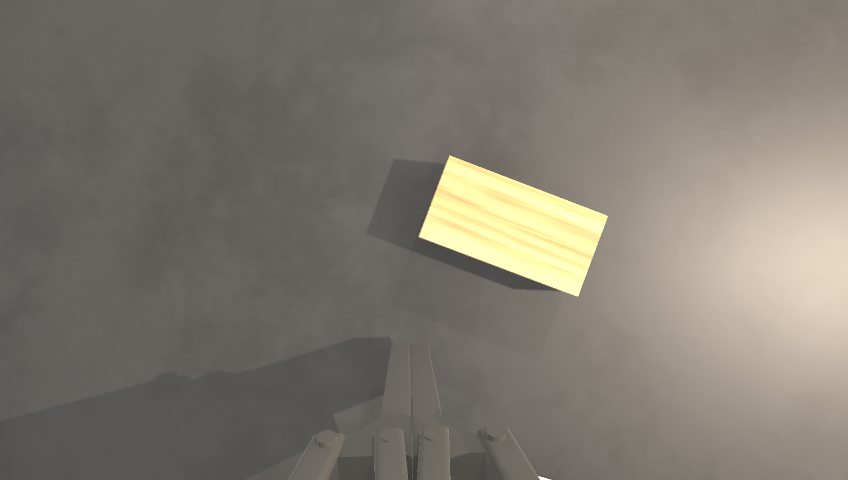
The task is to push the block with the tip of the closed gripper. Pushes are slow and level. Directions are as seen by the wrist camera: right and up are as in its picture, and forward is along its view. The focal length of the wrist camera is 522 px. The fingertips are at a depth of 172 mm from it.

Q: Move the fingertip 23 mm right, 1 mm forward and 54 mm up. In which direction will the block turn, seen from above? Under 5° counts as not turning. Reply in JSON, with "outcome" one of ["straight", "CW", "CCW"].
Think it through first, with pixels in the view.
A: The push goes from [410, 369] to [479, 206].
In the view, it goes mostly up.
The center of mass is at [508, 227].
The push's line passes left of the center of mass.
Pushing up, left of the center of mass, turns it clockwise.
Answer: {"outcome": "CW"}

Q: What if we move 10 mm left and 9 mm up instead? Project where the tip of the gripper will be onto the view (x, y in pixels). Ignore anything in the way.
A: [380, 341]

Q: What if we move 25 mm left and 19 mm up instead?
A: [334, 311]

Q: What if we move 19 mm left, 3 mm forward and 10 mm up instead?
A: [354, 337]

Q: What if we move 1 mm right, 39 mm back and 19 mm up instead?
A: [410, 331]

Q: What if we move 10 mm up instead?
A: [410, 337]
